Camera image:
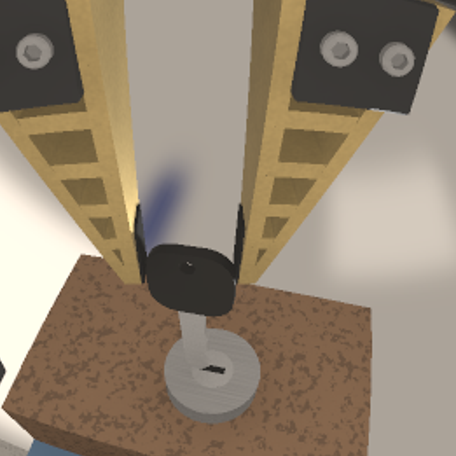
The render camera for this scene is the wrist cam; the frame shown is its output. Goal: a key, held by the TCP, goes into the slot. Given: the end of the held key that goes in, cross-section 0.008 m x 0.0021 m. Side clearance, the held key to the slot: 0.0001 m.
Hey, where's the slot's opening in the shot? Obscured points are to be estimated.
(212, 368)
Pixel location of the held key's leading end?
(199, 365)
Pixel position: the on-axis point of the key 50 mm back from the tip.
(188, 260)
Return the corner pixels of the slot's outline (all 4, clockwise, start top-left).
(201, 363), (225, 368), (223, 374), (199, 369)
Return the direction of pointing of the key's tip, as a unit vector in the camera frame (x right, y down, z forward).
[0.06, 0.60, 0.79]
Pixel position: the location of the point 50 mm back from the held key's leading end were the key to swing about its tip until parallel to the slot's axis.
(198, 262)
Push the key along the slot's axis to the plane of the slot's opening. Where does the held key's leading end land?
(199, 365)
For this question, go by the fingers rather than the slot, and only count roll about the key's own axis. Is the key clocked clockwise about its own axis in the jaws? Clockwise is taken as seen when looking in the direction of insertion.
Yes
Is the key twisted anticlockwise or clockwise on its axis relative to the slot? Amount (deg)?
0 degrees
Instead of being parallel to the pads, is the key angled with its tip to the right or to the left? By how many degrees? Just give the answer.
Right, 3 degrees
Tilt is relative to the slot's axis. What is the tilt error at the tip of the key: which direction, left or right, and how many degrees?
Right, 3°
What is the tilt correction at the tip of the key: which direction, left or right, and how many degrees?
Left, 3°
